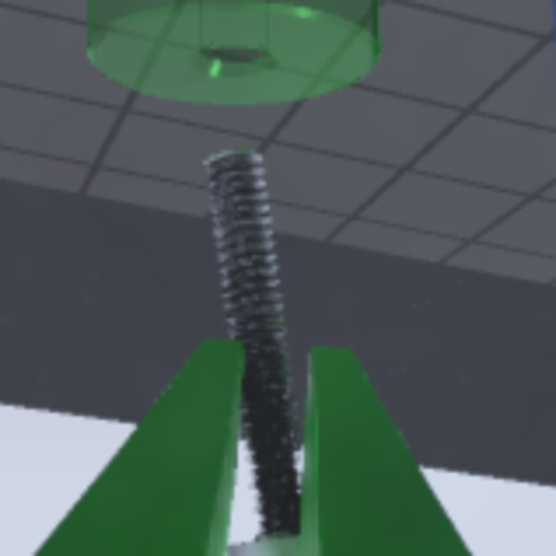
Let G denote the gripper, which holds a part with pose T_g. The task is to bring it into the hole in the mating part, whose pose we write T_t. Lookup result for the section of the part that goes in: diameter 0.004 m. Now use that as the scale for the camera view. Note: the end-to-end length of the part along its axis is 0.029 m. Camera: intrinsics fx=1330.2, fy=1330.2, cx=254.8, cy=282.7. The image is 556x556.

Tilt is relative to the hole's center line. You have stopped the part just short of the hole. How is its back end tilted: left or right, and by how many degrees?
Right, 8°
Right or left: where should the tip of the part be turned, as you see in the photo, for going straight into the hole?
right
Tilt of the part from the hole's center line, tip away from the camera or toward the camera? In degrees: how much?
Away, 1°
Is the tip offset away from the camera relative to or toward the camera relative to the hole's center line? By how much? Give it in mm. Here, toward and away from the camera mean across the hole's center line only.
Away, 2.8 mm
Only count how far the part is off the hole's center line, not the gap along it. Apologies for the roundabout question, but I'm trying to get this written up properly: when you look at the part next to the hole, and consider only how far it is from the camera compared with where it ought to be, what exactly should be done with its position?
Move it closer to the camera
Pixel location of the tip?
[233, 156]
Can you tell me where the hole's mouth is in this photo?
[233, 62]
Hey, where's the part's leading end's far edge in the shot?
[233, 164]
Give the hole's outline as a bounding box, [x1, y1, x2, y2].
[200, 50, 267, 73]
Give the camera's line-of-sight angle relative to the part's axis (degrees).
74°
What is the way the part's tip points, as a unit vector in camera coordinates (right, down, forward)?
[-0.13, -0.97, 0.18]
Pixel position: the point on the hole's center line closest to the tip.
[233, 145]
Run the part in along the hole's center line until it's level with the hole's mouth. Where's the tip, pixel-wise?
[233, 75]
